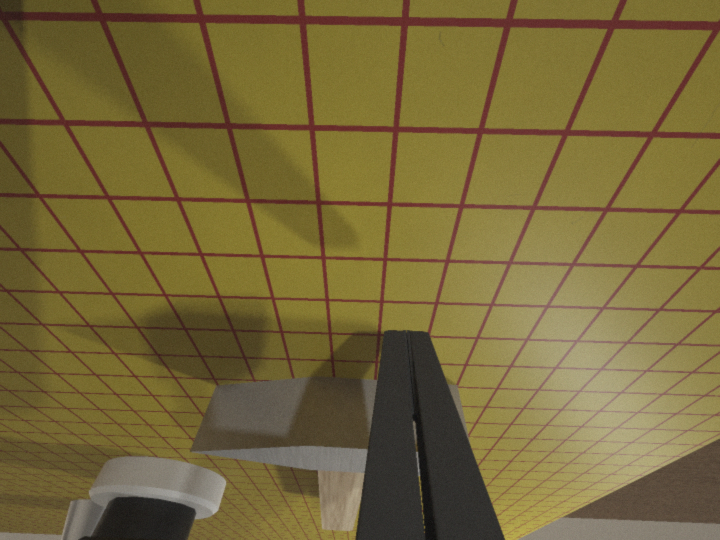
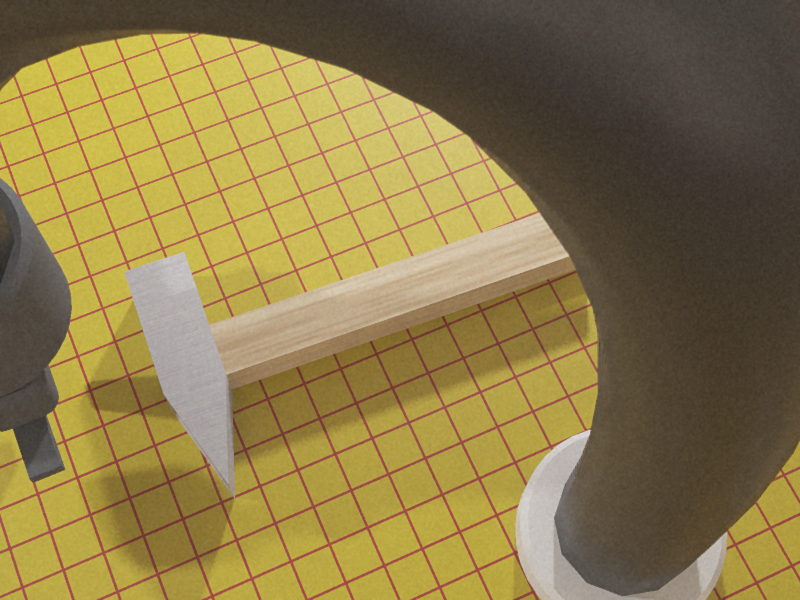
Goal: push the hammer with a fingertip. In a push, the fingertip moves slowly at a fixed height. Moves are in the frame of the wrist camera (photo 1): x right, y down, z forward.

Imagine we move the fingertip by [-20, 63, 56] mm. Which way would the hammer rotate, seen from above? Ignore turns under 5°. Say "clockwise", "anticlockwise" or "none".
none
